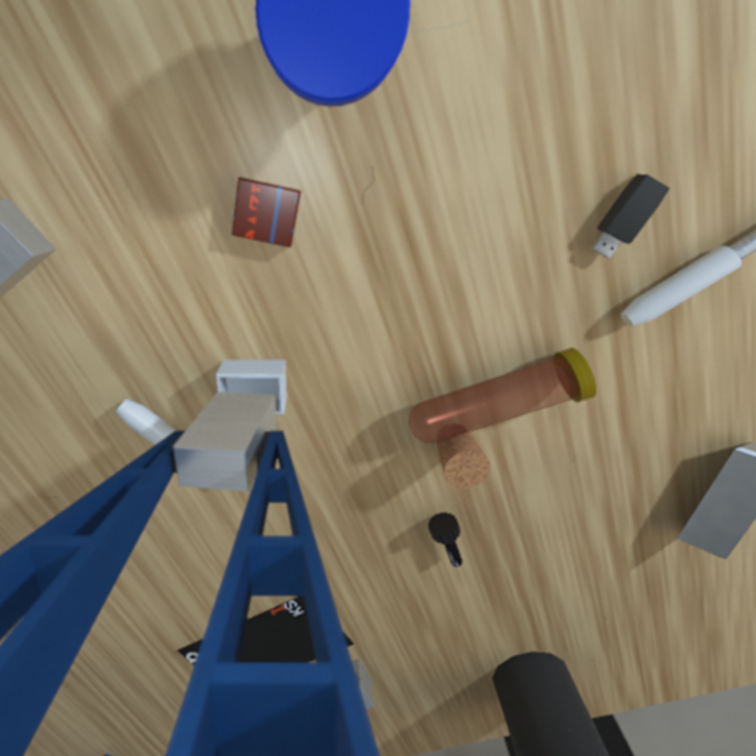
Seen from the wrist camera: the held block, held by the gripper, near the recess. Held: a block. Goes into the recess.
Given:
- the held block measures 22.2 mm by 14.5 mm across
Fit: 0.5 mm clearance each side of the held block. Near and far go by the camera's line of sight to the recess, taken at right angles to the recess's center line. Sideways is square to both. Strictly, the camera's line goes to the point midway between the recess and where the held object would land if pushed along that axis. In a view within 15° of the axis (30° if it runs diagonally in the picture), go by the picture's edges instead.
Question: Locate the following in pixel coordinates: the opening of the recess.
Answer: (250, 395)
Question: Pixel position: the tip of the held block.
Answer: (247, 410)
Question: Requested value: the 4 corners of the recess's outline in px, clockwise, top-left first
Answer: (219, 377), (278, 377), (280, 412), (223, 412)
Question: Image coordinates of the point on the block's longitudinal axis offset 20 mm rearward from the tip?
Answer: (230, 438)
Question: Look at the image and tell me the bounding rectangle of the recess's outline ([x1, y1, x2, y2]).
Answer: [219, 377, 280, 412]
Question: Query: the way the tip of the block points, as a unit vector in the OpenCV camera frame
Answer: [0.12, -0.36, 0.92]
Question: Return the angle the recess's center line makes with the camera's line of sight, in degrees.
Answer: 30
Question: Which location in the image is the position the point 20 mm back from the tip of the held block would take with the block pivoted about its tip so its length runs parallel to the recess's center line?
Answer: (237, 440)
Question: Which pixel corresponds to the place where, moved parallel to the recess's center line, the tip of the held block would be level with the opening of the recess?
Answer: (250, 399)
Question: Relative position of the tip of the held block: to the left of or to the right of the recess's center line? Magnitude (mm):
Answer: 0.7 mm right
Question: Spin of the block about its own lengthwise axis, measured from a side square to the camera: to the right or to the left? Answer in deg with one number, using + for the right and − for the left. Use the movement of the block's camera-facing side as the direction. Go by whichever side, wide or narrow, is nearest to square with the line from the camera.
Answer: -31
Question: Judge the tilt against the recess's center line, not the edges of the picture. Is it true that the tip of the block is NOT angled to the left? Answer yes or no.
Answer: yes
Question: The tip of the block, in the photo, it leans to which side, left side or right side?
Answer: right
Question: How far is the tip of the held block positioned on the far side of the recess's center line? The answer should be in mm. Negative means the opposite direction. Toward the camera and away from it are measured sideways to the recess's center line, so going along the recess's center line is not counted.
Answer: 1.9
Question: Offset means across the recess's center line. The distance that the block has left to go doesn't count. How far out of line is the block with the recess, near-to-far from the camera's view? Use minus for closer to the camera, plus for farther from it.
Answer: +1.9 mm
